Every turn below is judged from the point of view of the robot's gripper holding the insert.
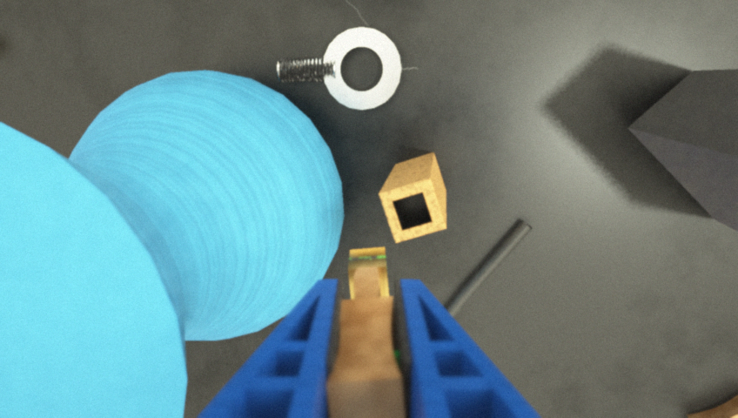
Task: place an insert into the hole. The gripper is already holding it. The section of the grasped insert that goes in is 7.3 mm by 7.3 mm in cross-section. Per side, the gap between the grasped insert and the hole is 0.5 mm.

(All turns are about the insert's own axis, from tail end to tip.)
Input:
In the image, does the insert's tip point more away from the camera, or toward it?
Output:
Away
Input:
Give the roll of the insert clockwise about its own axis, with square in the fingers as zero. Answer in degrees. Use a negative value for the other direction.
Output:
-5
